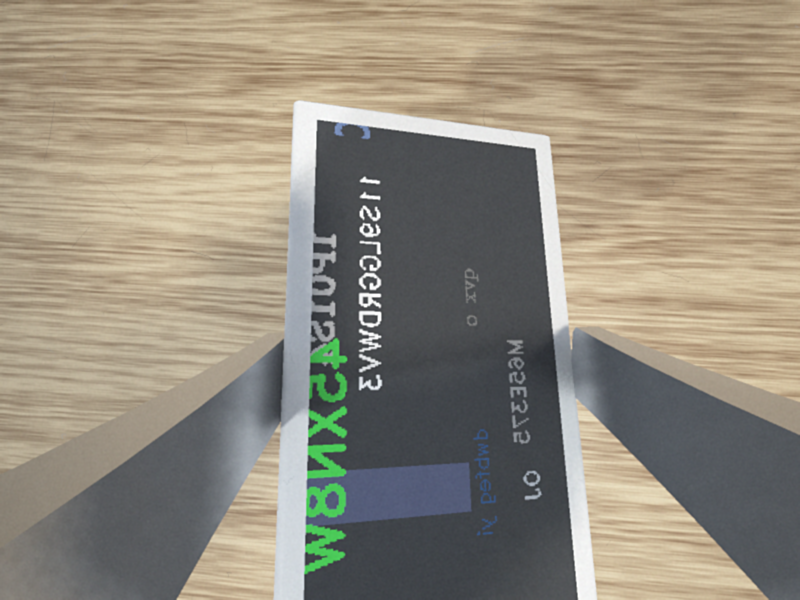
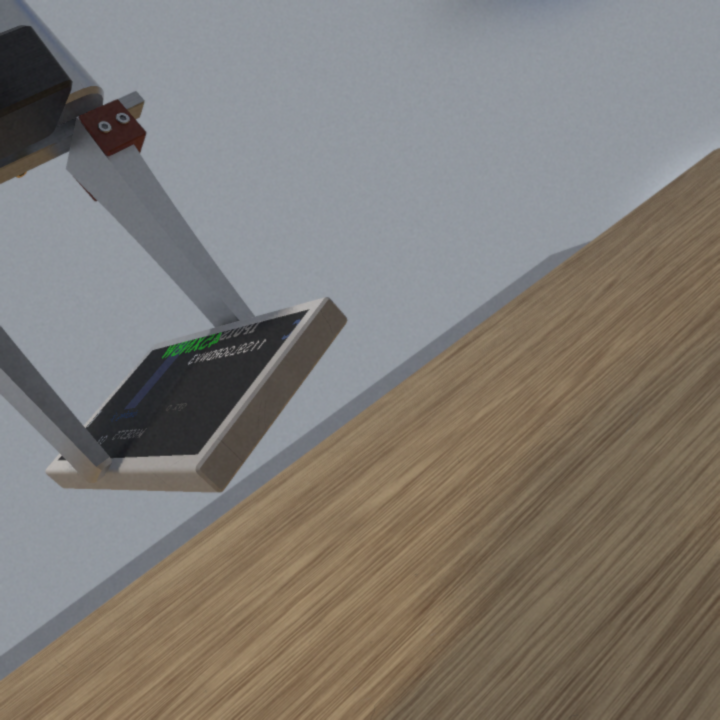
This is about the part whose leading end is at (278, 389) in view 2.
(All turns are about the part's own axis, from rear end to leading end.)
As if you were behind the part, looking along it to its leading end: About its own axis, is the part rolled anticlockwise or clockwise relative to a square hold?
clockwise
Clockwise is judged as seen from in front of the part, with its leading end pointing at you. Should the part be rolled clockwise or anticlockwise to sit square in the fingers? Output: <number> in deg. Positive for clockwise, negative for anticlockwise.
14.5
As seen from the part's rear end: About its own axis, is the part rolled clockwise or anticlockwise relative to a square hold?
clockwise
